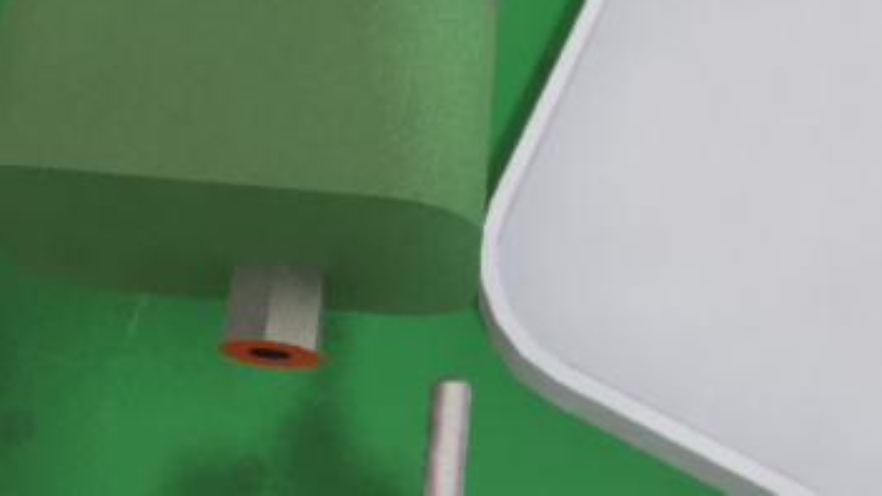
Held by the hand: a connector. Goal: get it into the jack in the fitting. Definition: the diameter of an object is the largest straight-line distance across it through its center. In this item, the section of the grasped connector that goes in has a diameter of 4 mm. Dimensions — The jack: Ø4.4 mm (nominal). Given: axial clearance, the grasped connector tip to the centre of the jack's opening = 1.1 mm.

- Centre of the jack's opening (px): (269, 353)
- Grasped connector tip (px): (451, 380)
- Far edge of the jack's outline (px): (270, 359)
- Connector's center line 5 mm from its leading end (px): (446, 435)
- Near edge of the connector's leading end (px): (452, 377)
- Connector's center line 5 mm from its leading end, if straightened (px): (447, 436)
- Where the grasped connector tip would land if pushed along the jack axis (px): (452, 369)
